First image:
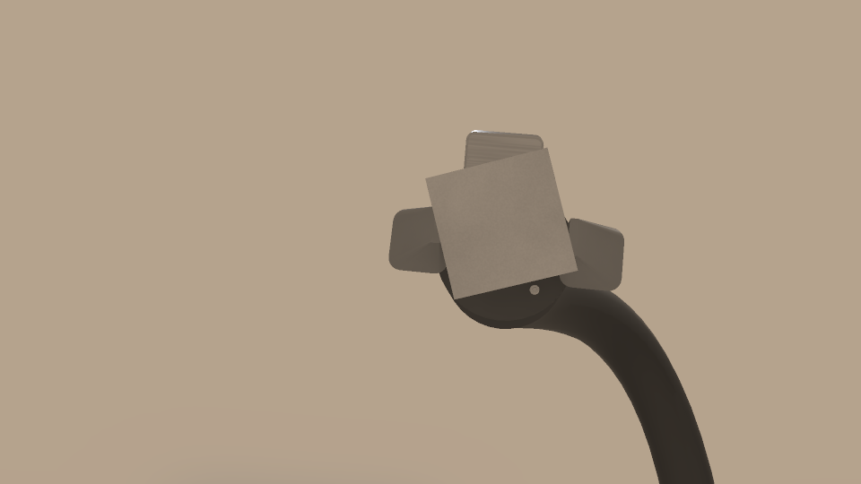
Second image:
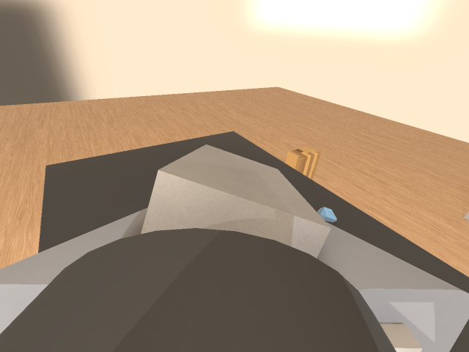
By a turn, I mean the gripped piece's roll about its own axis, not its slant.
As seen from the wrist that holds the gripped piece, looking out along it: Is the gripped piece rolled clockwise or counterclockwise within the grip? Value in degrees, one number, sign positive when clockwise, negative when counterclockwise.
19

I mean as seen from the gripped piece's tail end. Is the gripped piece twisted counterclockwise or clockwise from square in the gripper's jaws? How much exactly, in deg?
Clockwise, 19°

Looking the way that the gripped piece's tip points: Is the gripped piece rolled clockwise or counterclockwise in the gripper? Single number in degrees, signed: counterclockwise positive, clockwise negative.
-19
